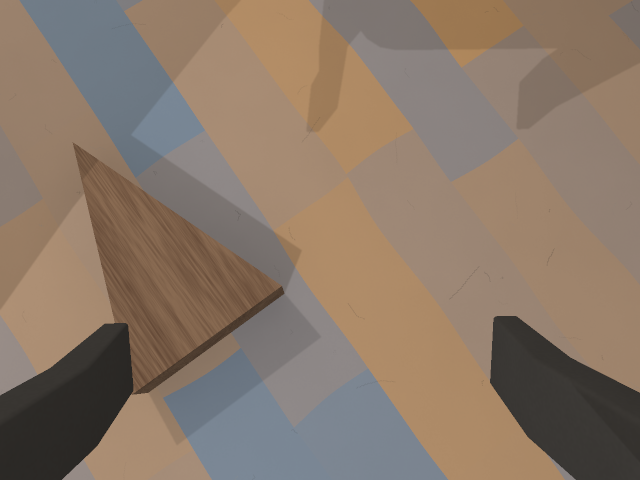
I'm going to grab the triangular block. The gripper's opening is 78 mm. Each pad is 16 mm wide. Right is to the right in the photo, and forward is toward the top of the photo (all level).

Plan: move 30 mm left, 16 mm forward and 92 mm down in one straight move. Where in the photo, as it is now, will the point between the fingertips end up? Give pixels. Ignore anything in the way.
[233, 318]

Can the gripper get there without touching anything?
Yes

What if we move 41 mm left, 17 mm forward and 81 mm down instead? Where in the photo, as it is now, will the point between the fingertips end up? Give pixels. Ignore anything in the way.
[199, 312]
